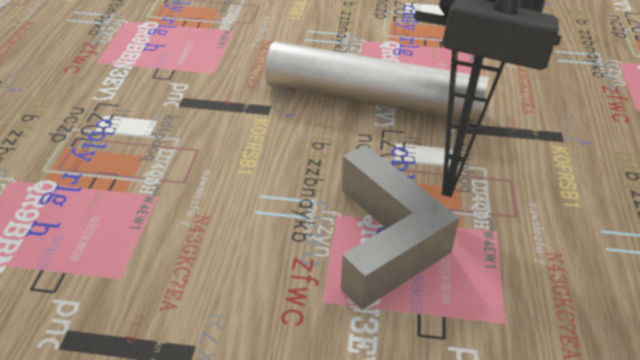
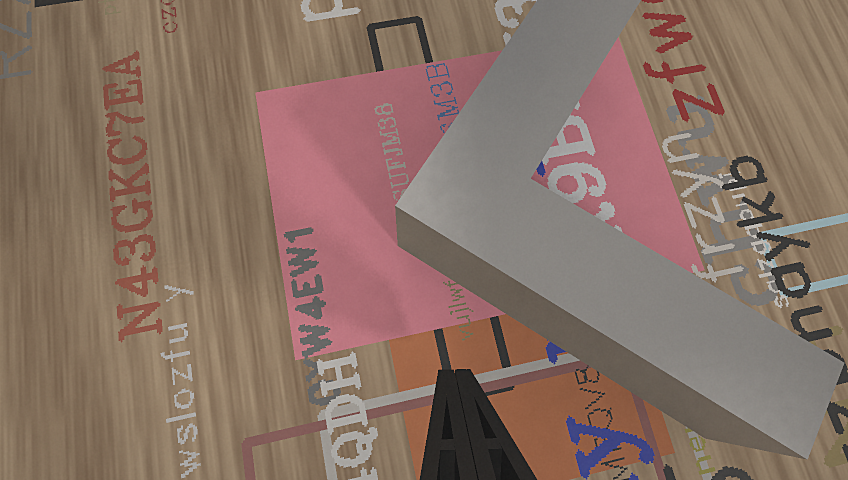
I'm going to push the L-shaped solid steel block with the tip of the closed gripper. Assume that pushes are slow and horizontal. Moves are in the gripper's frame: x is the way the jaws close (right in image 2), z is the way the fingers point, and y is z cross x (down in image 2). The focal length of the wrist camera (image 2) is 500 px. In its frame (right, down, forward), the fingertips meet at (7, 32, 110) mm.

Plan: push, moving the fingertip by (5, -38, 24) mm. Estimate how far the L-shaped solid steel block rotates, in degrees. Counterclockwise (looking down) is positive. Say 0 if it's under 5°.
-18

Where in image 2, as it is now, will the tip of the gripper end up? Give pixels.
(468, 196)

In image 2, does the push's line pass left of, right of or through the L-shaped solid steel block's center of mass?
Left of it

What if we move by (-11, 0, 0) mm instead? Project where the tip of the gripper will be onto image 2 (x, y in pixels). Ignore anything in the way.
(405, 387)
